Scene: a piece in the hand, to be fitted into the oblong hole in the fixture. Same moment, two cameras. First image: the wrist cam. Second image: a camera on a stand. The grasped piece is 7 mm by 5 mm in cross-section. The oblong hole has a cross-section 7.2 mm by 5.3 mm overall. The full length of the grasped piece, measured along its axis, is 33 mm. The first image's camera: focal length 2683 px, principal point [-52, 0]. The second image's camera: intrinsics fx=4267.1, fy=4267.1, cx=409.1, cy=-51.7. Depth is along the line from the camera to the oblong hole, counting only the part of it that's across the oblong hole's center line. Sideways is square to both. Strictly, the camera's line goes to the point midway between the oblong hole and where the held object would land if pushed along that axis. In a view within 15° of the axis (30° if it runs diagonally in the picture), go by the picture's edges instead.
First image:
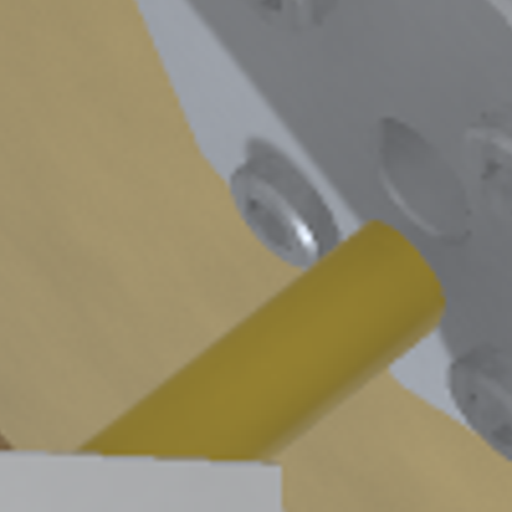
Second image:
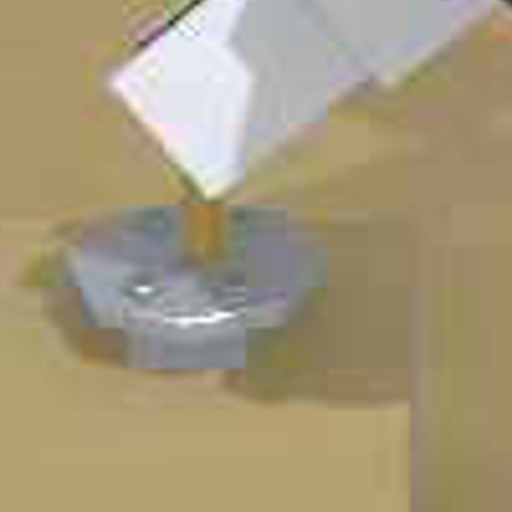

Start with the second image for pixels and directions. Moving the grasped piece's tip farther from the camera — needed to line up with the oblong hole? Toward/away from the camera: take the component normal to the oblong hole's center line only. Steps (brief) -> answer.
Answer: The second image: tip at [205, 250], oblong hole at [198, 254]
The first image: tip at [401, 275], oblong hole at [419, 182]
Let g be the gap along the axis, d the offset away from the second image's camera, and s the offset to the right in the second image
s ≈ 1.1 mm
In the second image it looks 0.5 mm out along the axis: 0.88 g + 0.48 d = 0.5
In the first image it looks 3.3 mm out along the axis: 0.93 g - 0.34 d - 0.17 s = 3.3
Solving: g = 2.5 mm, d = -3.5 mm
Answer: yes
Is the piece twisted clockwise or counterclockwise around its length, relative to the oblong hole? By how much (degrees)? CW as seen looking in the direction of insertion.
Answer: 8° clockwise
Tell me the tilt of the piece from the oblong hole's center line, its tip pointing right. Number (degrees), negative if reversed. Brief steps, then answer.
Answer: Tip at [205, 250]
10 mm back along its center line: [200, 193]
If it were straight, that would be at [203, 193]
The difference has a component of 2.9 px left
At about 6.52 px/mm, that's 2.9 / 6.52 = 0.4 mm
Its rear end leans asin(0.4 / 10) = 2° that way, so its tip points right
Answer: 2
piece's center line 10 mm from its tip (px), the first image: [230, 410]
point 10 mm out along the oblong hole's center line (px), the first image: [254, 324]
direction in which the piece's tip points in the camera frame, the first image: [0.78, -0.55, 0.28]
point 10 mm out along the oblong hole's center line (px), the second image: [196, 197]
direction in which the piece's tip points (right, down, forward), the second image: [0.05, 0.91, 0.40]
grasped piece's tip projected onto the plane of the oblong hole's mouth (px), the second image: [205, 265]
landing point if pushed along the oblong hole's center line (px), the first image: [441, 240]
